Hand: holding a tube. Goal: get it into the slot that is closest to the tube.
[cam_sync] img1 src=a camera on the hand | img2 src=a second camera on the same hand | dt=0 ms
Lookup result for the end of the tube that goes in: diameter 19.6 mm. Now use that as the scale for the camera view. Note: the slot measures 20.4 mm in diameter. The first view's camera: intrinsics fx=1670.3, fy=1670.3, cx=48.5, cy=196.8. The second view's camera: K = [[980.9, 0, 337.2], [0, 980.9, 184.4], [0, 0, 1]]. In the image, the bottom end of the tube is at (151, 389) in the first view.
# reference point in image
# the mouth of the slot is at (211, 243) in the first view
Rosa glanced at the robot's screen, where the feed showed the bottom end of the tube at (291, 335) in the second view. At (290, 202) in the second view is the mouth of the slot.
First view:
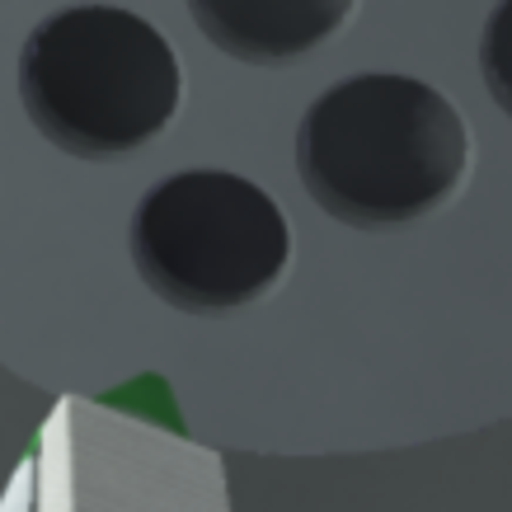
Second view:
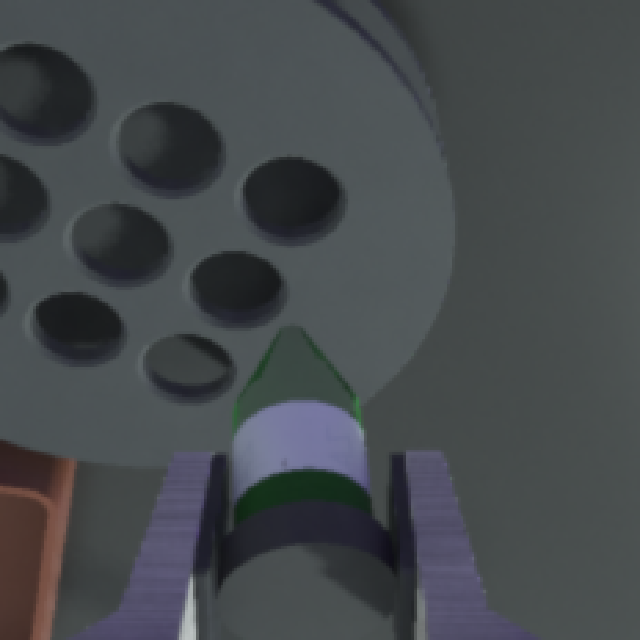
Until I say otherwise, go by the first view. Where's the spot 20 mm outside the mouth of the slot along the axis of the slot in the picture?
(187, 312)

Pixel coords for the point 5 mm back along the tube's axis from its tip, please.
(141, 414)

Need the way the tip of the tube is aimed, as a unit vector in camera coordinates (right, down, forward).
[0.27, -0.45, 0.85]

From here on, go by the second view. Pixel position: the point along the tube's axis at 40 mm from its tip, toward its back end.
(304, 537)

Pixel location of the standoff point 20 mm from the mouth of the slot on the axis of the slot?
(288, 264)

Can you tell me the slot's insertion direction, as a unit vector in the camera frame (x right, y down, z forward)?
[-0.01, -0.57, 0.82]

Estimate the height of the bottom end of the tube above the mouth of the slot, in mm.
38.1 mm

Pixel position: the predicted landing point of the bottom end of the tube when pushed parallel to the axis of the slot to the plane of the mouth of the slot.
(296, 204)

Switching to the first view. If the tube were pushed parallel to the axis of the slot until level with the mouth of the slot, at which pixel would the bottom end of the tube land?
(203, 247)

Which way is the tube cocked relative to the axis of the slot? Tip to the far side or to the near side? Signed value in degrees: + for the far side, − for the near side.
-4

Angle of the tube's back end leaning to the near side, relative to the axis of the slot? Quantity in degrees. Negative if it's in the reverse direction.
-4

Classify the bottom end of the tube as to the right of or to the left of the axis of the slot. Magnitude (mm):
left, 0.9 mm
